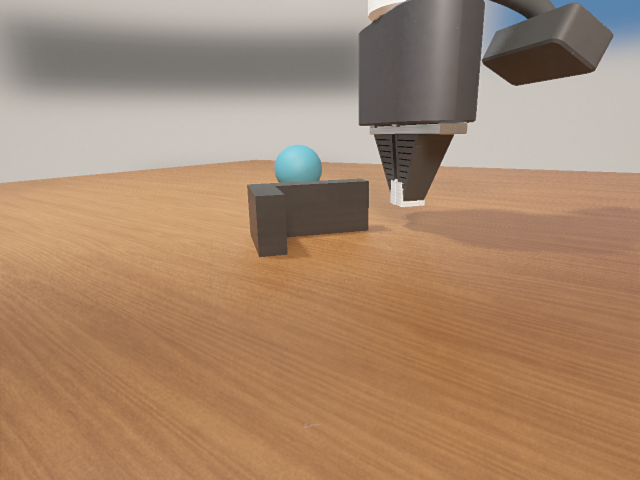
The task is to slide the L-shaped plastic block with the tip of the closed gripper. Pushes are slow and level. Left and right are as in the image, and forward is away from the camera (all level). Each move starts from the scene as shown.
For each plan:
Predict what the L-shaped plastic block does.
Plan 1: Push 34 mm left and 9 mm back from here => It slides along with almost no turn.
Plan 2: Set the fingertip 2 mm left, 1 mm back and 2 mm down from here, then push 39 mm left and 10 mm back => It slides along with almost no turn.
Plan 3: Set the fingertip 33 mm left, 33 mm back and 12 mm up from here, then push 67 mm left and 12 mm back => It slides, and turns clockwise by about 15° (seen from above).
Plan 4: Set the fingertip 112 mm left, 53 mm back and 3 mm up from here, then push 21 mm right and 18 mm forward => It slides along with almost no turn.
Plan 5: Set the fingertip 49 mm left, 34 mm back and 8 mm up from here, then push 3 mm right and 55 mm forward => It slides, and turns counterclockwise by about 45° (seen from above).
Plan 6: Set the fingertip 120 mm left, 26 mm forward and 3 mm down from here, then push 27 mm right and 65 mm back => It slides, and turns counterclockwise by about 50° (seen from above).
